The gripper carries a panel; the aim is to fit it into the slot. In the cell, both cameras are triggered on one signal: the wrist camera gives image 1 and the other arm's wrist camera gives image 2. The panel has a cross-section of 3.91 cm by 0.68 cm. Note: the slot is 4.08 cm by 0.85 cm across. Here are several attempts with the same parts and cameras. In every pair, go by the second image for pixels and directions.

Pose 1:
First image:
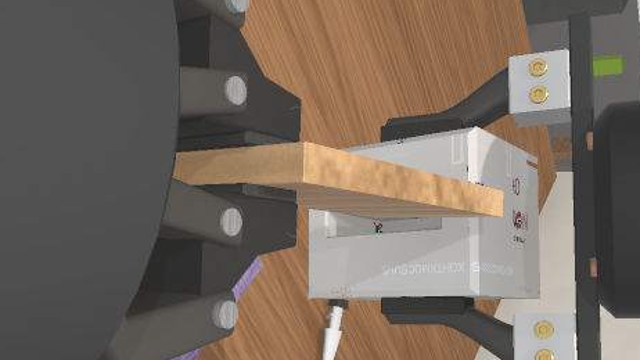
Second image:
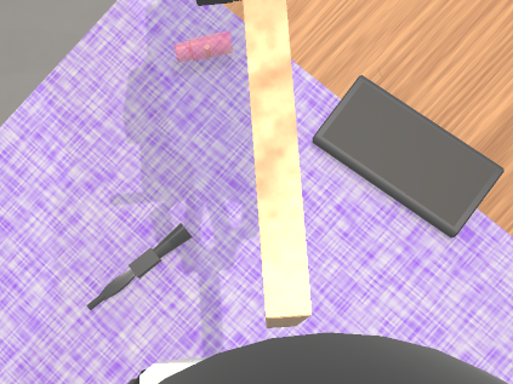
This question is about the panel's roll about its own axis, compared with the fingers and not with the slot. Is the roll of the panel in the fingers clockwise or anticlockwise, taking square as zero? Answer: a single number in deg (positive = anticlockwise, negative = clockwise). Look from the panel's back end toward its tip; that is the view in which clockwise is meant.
0
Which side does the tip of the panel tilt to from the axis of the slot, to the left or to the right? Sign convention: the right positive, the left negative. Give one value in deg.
+3
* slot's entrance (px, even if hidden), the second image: (269, 358)
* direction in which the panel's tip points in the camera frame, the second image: [0.07, 0.99, -0.11]
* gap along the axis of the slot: 6.8 mm

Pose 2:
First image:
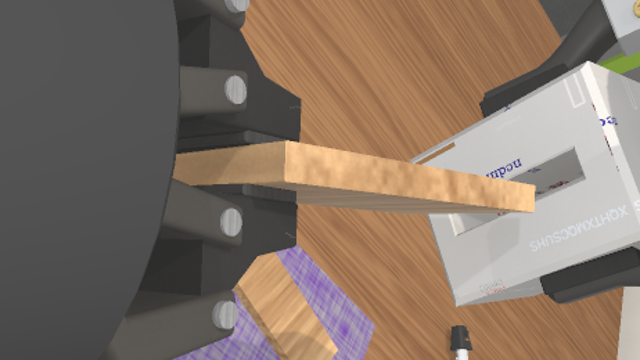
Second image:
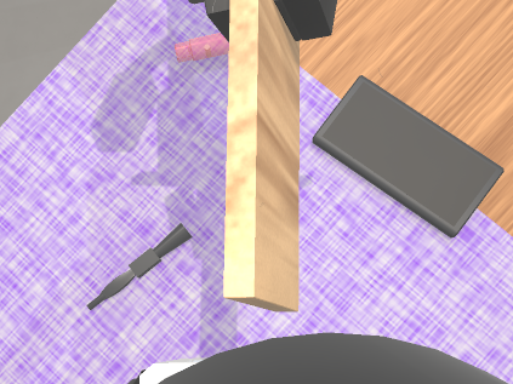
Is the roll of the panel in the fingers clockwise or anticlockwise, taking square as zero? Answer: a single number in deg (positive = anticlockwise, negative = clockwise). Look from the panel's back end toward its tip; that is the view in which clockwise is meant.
0
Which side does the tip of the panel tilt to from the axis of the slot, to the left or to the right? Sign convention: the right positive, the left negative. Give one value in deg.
-2
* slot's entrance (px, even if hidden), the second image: (269, 358)
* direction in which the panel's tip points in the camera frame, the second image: [-0.02, 0.99, -0.12]
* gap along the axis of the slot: 12.7 mm

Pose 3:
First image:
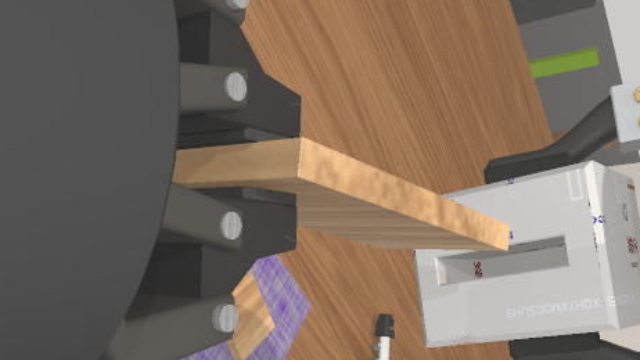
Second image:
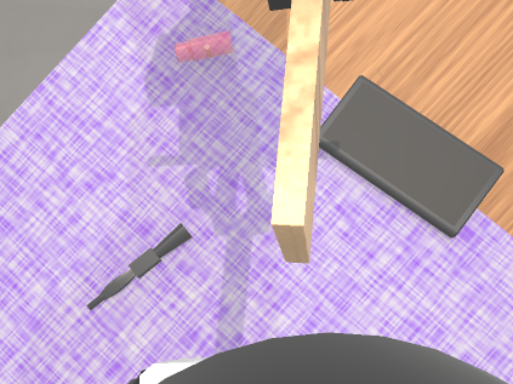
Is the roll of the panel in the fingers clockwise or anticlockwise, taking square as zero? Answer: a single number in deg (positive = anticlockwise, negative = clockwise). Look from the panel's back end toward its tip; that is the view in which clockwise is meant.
0
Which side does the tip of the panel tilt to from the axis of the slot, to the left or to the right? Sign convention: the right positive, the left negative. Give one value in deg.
-7
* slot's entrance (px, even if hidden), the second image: (269, 358)
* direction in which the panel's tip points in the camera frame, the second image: [-0.10, 0.99, -0.13]
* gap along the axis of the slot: 26.8 mm

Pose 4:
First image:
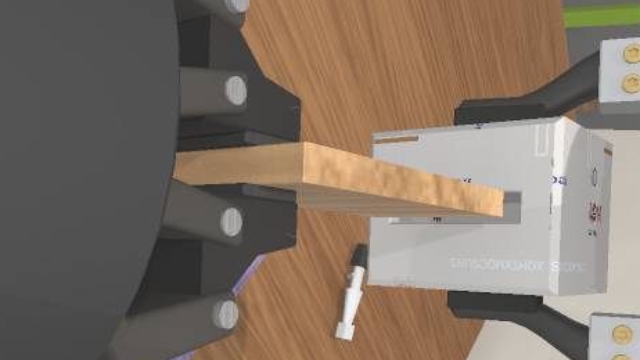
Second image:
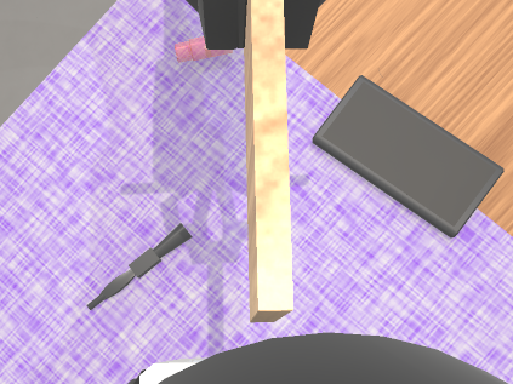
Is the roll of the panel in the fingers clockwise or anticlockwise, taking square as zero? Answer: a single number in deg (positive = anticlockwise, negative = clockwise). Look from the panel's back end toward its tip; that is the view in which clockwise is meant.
0
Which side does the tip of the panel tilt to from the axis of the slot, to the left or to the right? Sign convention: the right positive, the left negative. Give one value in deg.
0
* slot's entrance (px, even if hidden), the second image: (269, 358)
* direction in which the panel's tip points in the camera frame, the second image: [0.02, 0.99, -0.12]
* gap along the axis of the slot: 9.3 mm

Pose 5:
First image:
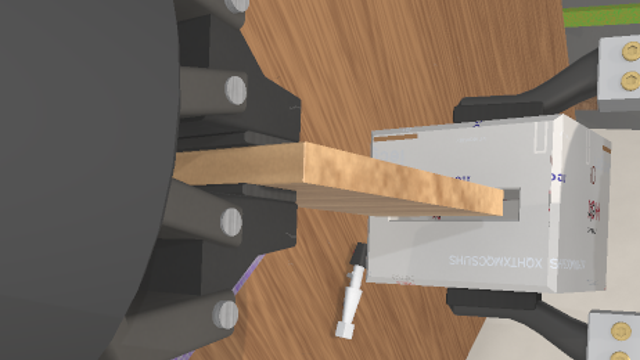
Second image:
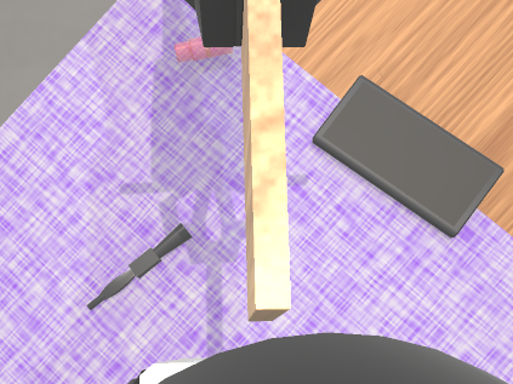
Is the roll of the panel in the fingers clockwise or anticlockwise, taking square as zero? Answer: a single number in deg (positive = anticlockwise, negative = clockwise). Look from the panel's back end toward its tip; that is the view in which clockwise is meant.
0
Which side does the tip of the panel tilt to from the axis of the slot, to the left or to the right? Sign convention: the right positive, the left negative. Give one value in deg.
0
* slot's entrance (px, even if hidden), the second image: (269, 358)
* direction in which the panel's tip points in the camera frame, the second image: [0.02, 0.99, -0.12]
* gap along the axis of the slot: 9.6 mm
